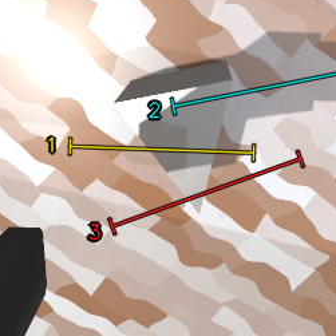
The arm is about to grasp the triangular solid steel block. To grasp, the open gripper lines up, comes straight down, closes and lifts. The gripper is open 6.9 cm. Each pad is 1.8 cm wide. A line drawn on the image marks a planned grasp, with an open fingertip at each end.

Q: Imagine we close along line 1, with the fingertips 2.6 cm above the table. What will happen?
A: It's held firmly, and lifts cleanly.
